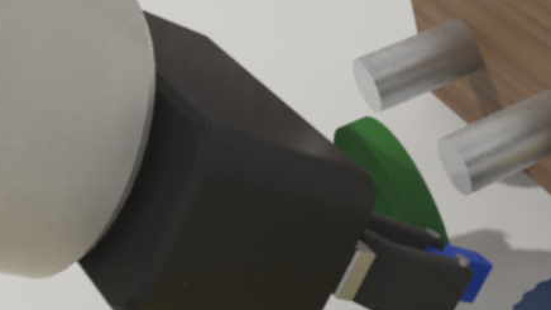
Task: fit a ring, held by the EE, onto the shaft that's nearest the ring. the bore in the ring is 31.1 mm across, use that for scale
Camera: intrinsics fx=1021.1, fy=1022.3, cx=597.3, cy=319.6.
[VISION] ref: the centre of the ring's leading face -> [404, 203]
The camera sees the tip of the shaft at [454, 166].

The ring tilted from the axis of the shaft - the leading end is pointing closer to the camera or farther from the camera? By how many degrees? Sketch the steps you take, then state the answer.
Leading end at [404, 203]
10 mm back along its center line: [377, 216]
If it were straight, that would be at [377, 216]
The difference has a component of 0.0 px closer to the camera
At about 0.8 px/mm, that's 0.0 / 0.8 = 0.0 mm
Its tail end leans asin(0.0 / 10) = 0° that way
=> 0°
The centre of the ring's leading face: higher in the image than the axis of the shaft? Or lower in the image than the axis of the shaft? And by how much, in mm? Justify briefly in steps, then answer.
Leading end at [404, 203], shaft at [454, 166]
Gap along the axis ≈ 20.9 mm
Pushed straight on, it lands at [460, 177]
Its miss has a component of 12.1 px down in the image
Scale that way ≈ 3.1 px/mm
Offset = 12.1 / 3.1 = 3.9 mm
=> Lower, 3.9 mm
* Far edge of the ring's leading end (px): [383, 213]
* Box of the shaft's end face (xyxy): [437, 137, 471, 195]
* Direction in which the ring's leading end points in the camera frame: [0.80, -0.45, 0.39]
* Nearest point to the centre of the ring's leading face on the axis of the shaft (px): [398, 192]
